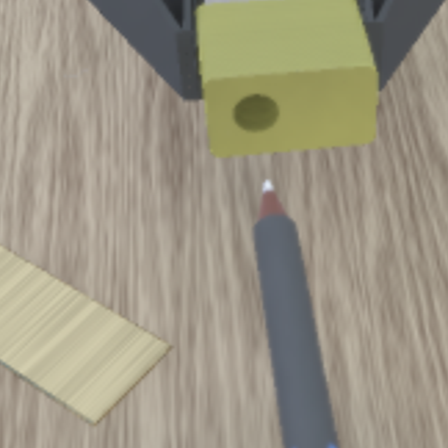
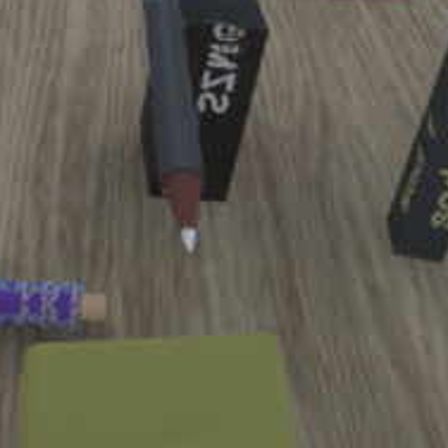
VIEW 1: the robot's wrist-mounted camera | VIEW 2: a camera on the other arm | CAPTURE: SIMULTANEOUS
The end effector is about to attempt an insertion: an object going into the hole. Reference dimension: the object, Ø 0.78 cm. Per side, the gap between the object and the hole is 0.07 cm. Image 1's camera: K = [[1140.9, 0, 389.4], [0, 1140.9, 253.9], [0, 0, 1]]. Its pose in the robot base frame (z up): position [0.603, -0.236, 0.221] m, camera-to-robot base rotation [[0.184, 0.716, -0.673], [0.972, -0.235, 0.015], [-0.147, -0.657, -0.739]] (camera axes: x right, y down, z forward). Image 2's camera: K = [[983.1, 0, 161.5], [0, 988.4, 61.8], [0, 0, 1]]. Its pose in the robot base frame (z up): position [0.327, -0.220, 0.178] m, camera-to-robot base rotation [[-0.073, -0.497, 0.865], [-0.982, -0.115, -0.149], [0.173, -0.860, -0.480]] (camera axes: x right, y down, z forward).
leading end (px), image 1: (266, 182)
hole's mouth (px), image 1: (256, 113)
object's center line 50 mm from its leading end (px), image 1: (298, 372)
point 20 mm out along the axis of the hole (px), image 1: (265, 175)
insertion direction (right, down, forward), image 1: [-0.17, -0.67, 0.72]
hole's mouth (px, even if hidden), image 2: (203, 379)
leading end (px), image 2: (190, 251)
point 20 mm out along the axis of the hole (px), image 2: (191, 274)
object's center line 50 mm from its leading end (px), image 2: (167, 61)
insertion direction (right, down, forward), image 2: [0.06, 0.55, -0.83]
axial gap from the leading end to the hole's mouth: 23.7 mm
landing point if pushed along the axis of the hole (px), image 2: (204, 372)
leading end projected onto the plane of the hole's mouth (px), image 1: (255, 107)

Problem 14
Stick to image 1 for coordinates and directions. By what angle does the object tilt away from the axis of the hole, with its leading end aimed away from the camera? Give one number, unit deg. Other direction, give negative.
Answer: 3

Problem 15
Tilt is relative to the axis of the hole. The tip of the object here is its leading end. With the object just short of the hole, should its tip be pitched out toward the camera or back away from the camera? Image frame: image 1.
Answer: Out toward the camera

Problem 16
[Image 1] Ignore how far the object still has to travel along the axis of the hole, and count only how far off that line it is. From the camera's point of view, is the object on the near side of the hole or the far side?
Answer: The near side.

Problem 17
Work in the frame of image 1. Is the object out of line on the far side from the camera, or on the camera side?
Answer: On the camera side, 1.4 mm.
